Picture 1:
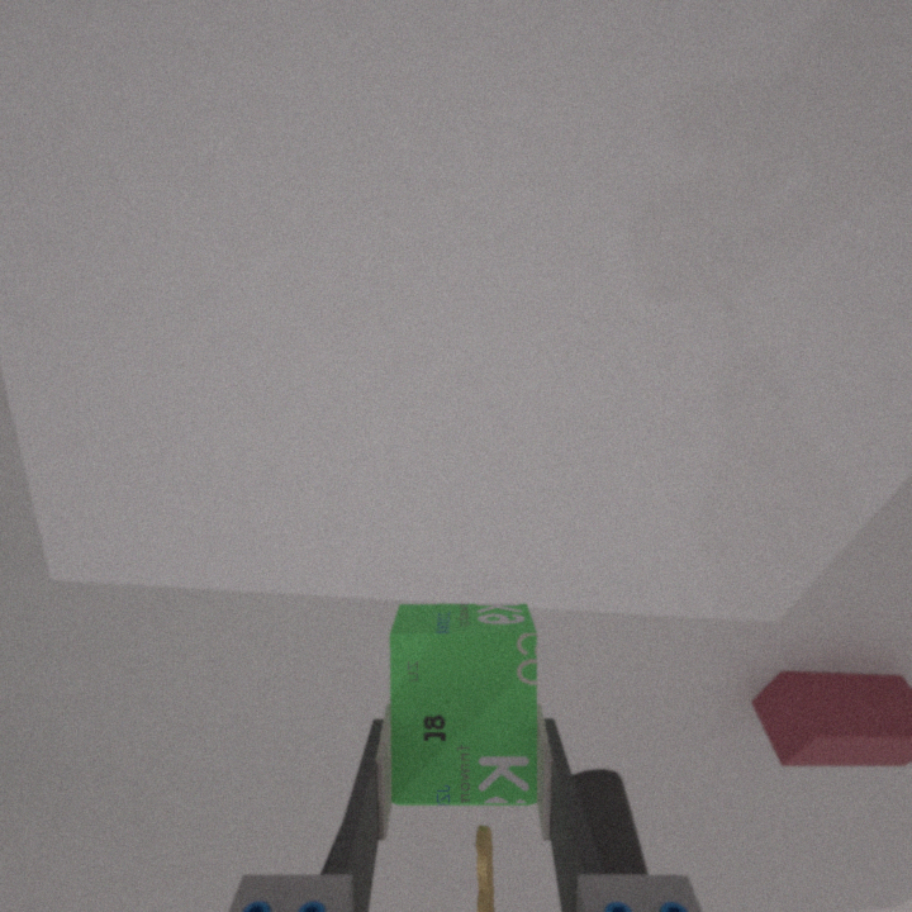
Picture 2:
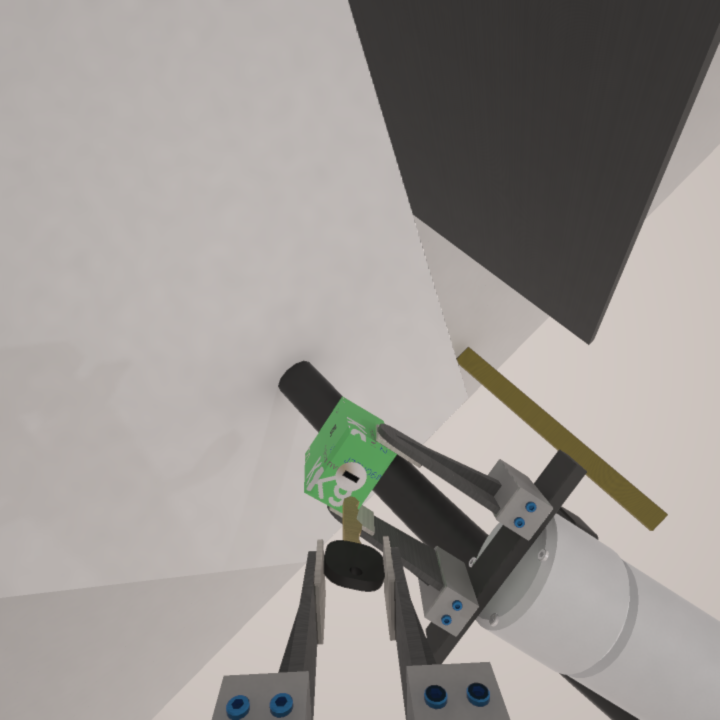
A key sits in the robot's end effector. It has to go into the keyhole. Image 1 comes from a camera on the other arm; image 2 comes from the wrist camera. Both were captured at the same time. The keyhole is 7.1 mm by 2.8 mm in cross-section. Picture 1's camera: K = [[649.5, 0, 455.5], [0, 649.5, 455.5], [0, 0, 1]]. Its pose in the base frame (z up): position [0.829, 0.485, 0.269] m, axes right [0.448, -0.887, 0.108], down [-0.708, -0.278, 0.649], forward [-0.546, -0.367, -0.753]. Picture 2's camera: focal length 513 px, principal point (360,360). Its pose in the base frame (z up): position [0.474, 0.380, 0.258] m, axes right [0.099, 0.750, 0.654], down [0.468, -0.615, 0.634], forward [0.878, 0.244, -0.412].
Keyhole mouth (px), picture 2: (351,476)
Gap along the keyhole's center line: 11 mm
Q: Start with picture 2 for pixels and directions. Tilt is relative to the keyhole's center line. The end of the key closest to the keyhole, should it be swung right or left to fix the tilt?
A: It should be swung left.
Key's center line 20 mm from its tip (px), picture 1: (485,901)
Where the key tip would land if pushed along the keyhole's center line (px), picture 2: (349,487)
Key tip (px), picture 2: (351,499)
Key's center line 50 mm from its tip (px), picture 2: (354,581)
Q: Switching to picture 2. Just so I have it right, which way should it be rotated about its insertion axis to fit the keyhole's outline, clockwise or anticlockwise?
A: Clockwise
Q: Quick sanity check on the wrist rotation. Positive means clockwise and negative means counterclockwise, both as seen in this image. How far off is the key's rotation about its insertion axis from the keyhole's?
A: -19°
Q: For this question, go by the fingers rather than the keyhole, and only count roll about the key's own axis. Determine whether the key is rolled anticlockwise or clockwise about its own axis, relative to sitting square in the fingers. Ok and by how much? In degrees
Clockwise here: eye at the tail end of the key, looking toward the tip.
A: Clockwise, 16°
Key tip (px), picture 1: (482,828)
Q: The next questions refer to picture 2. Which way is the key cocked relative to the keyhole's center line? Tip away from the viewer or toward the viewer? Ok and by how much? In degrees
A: Away, 1°
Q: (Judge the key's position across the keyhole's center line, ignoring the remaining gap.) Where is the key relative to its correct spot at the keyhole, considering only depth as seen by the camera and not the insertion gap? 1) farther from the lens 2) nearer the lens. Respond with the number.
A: 1
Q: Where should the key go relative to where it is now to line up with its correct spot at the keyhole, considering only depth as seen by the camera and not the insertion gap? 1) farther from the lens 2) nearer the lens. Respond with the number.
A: 2
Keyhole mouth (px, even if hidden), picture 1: (466,782)
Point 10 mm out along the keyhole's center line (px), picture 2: (352,488)
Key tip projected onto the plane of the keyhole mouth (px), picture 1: (482,787)
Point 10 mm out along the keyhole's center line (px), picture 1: (466,820)
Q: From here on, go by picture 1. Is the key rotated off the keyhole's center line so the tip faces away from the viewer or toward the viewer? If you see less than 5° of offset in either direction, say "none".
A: none
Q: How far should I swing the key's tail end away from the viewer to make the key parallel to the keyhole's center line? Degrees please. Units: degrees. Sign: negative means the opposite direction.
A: -3
